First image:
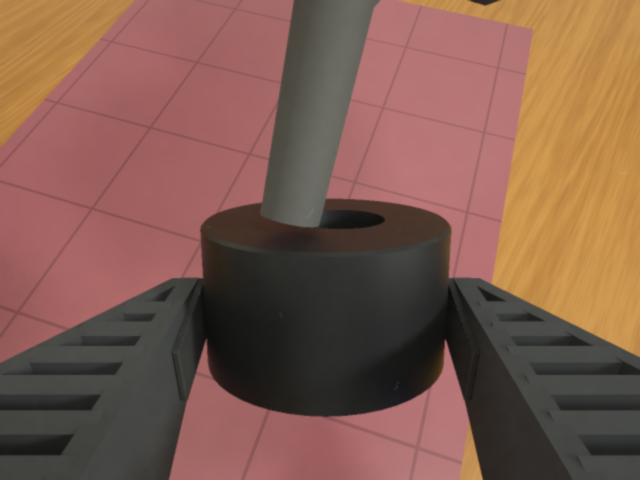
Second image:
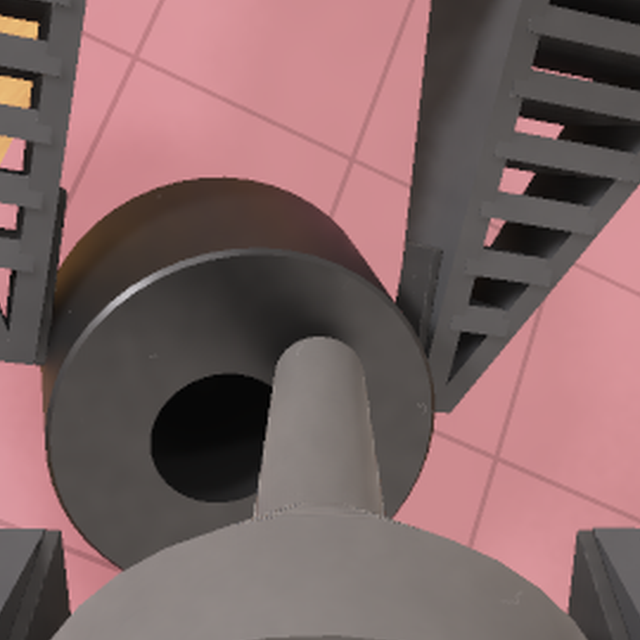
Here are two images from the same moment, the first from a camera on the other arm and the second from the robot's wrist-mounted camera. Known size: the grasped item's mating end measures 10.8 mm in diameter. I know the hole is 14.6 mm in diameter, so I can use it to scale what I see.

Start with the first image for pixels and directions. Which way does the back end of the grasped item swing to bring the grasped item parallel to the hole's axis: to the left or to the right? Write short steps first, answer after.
Tip at [289, 219]
20 mm back along its center line: [318, 79]
If it were straight, that would be at [287, 75]
The difference has a component of 30.7 px to the right
At about 7.31 px/mm, that's 30.7 / 7.31 = 4.2 mm
Its back end leans asin(4.2 / 20) = 12° that way, so its tip points to the left
Answer: Left
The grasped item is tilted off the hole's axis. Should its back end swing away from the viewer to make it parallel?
No
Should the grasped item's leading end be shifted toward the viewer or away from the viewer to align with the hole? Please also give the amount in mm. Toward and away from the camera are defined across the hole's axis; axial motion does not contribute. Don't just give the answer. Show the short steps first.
The first image: tip at [289, 219], hole at [339, 218]
The second image: tip at [319, 377], hole at [223, 439]
Let g be the gap along the axis, d the offset away from the first image's camera, and s the offset to the right in the first image
s ≈ -7.6 mm
In the first image it looks -0.1 mm out along the axis: 0.98 g + 0.21 d + 0.01 s = -0.1
In the second image it looks -3.0 mm out along the axis: 0.5 g + 0.78 d - 0.38 s = -3.0
Solving: g = 1.8 mm, d = -8.7 mm
Answer: Away, 8.7 mm
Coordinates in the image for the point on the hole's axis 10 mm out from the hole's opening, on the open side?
[340, 156]
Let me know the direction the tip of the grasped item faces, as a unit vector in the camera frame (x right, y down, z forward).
[-0.21, 0.96, 0.17]
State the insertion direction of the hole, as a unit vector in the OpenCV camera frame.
[0.00, 0.97, 0.23]
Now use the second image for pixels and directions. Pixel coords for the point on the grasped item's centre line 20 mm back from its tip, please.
[319, 485]
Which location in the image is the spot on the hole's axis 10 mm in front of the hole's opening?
[240, 491]
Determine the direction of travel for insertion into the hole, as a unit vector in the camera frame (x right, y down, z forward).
[-0.22, -0.45, 0.87]
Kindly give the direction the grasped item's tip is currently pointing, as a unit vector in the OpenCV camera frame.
[0.00, -0.47, 0.88]
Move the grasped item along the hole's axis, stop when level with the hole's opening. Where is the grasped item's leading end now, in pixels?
[315, 369]
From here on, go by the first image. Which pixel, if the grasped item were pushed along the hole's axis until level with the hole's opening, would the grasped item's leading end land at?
[290, 231]
